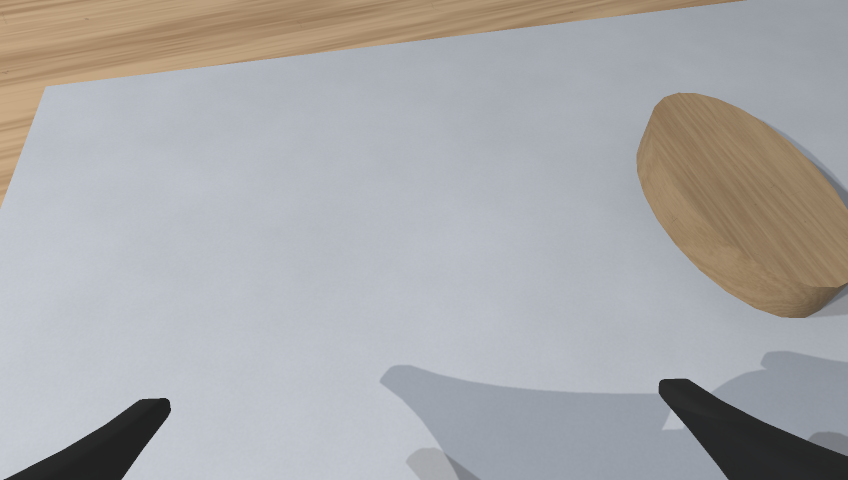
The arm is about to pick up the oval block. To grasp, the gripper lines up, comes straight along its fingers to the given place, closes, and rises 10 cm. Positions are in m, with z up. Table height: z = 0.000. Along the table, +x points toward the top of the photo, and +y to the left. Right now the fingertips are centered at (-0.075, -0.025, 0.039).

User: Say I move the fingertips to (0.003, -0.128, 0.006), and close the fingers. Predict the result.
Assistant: It's held firmly, and lifts cleanly.
